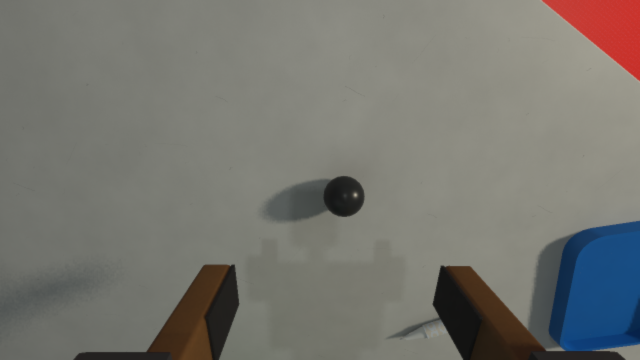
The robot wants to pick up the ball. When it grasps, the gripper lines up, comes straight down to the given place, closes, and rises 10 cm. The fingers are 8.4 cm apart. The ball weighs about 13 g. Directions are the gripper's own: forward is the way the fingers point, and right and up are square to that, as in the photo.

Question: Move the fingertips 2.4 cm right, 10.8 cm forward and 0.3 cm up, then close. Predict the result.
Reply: It's held firmly, and lifts cleanly.

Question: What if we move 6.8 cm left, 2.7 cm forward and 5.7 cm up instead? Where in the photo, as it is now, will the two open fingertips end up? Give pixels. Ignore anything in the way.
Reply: (89, 136) and (280, 139)

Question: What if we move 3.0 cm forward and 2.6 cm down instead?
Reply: (257, 283) and (404, 284)

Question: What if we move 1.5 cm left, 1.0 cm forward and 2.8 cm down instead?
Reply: (218, 314) and (387, 314)

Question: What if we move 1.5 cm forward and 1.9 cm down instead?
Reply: (249, 294) and (416, 294)

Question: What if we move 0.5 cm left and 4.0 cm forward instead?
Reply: (249, 233) and (395, 234)

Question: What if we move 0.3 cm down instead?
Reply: (238, 289) and (435, 290)
